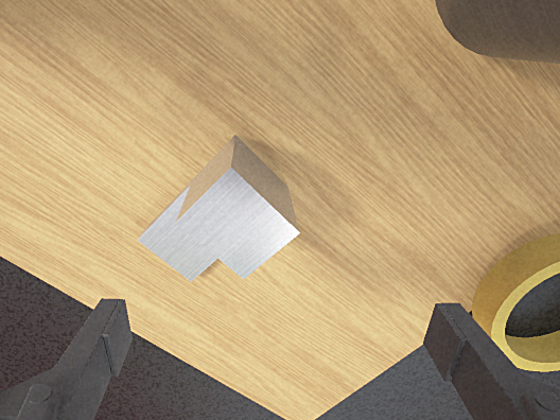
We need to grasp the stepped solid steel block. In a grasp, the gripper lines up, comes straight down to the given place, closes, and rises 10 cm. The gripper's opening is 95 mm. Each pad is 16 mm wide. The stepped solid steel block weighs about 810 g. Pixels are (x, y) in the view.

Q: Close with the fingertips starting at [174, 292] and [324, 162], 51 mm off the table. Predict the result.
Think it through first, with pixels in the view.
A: Way in: clear.
The fingers overlap it by 6 mm from their tips.
Width at the pads: 34 mm
Once gripped, the pads press on it head-on.
Weight: about 810 g
Center of mass: [228, 209], 11 mm horizontally from the middle of where it's gripped
The pads can hold that.
Answer: It's held firmly, and lifts cleanly.
